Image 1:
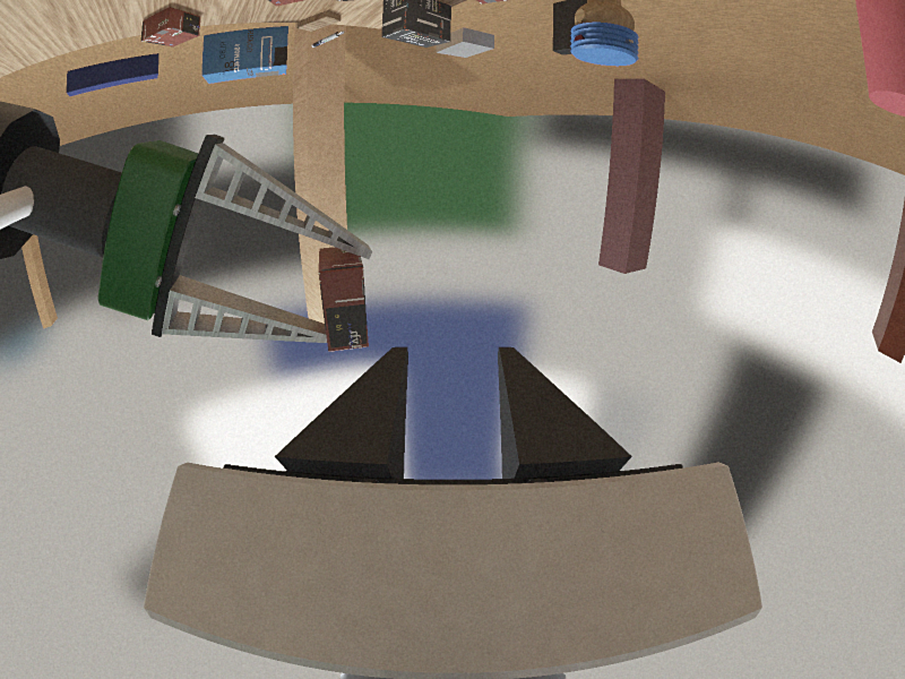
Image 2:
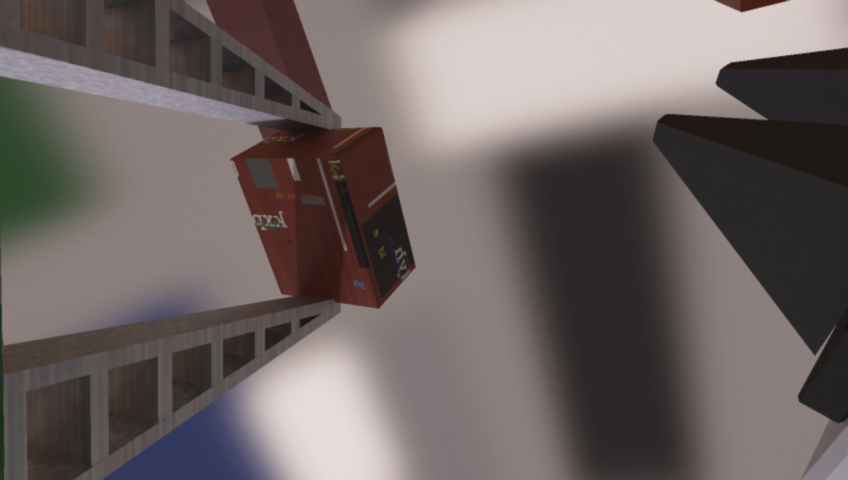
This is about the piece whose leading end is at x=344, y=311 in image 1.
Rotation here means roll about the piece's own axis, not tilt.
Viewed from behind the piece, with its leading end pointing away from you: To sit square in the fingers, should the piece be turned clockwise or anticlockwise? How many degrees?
28° anticlockwise

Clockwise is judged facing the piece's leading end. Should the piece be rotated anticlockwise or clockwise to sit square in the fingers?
Clockwise

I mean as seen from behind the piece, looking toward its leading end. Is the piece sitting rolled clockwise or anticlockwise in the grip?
Clockwise

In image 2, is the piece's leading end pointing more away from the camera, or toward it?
Toward

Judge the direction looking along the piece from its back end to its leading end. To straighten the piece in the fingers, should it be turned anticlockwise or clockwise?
Anticlockwise
